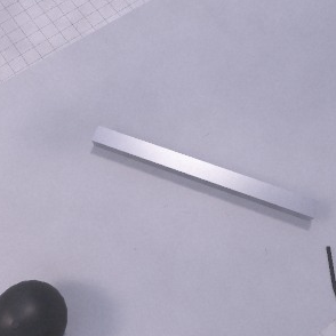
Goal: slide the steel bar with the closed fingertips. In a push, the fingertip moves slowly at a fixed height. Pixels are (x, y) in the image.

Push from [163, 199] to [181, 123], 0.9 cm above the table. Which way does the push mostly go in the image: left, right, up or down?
up

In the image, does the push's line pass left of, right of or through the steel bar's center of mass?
Left of it

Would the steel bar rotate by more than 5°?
Yes
